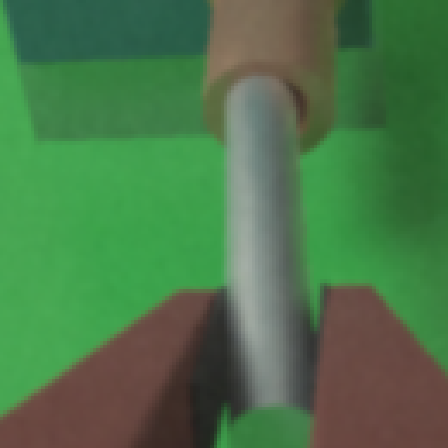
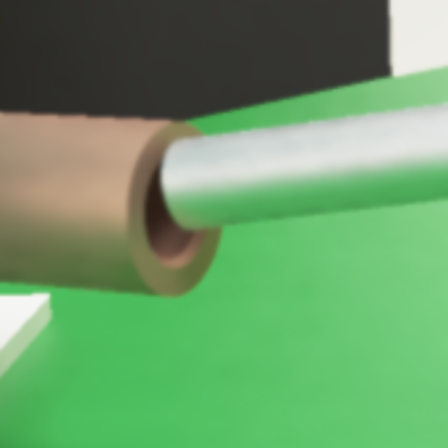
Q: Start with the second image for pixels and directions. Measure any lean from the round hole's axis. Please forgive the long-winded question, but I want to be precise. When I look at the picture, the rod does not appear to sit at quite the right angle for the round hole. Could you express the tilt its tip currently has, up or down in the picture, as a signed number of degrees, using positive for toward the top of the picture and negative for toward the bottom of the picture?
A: -9°
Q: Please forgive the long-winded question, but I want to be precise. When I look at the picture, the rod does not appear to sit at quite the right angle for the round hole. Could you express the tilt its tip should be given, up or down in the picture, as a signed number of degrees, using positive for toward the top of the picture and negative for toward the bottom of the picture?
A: +9°
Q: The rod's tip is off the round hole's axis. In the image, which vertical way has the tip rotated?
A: Down
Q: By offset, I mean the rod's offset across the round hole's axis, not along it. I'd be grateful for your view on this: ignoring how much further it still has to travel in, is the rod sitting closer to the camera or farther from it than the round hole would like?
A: closer
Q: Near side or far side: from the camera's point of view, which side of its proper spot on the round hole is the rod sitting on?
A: Near side
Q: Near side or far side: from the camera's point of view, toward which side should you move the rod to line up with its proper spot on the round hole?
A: Far side
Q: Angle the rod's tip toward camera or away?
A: away
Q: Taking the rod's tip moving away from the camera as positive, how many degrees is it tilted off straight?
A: -3°
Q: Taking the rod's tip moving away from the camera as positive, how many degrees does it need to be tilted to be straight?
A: 3°
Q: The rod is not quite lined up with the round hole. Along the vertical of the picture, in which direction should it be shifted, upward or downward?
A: Downward
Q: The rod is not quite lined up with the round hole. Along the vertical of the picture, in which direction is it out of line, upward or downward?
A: Upward
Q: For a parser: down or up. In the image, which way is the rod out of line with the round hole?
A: up
